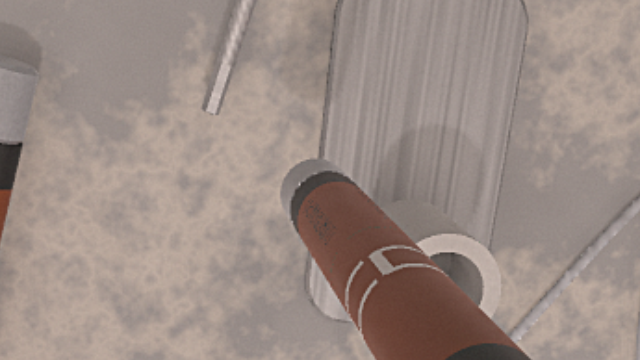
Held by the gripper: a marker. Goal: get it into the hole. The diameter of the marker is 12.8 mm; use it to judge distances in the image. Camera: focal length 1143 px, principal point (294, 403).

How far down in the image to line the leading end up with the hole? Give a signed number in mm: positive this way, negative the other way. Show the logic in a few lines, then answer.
Leading end at (314, 192), hole at (444, 291)
Gap along the axis ≈ 0.8 mm
Pushed straight in, it lands at (313, 192)
Its miss has a component of 104.4 px up in the image
Scale that way ≈ 5.19 px/mm
Offset = 104.4 / 5.19 = 20.1 mm
So: 20.1

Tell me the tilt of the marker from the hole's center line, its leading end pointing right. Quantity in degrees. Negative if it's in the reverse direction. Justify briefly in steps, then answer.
Leading end at (314, 192)
50 mm back along its center line: (366, 259)
If it were straight, that would be at (370, 263)
The difference has a component of 3.1 px left
At about 6.86 px/mm, that's 3.1 / 6.86 = 0.5 mm
Its tail end leans asin(0.5 / 50) = 1° that way, so its leading end points right
So: 1

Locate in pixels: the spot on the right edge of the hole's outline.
(483, 289)

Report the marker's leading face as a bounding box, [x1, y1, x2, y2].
[285, 163, 343, 221]

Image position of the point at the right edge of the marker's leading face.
(343, 192)

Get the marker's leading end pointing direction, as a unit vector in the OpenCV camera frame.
[-0.14, -0.36, 0.92]
